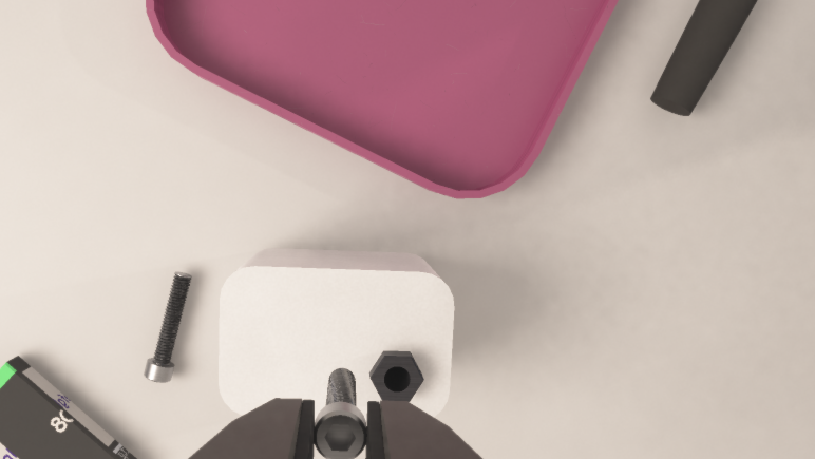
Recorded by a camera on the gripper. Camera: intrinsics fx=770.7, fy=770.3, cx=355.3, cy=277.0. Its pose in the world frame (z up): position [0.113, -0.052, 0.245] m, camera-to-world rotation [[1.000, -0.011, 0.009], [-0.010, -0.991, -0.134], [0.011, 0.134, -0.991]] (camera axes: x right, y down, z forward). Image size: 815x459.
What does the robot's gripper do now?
Move the grasped piece 14.6 mm right and 10.0 mm down in the image. Then slide it straight in.

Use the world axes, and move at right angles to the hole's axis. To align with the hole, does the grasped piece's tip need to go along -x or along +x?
+x

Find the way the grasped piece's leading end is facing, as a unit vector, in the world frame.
[0.00, 0.00, -1.00]

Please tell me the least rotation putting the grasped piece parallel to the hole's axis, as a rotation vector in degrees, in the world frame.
[0, 0, 0]

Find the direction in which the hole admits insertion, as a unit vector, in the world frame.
[0.00, 0.00, -1.00]

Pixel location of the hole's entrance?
(397, 379)

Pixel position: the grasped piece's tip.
(341, 380)

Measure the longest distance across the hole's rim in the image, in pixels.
26 px

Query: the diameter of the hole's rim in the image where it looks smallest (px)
25 px

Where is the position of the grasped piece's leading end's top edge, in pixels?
(341, 367)

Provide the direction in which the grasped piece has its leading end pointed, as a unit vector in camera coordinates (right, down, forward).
[-0.01, -0.13, 0.99]

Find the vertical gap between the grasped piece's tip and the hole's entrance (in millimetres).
37.6 mm

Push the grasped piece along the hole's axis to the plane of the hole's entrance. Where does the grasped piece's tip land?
(342, 342)

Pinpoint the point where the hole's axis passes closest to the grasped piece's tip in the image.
(408, 424)

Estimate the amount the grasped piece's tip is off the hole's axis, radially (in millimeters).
17.7 mm
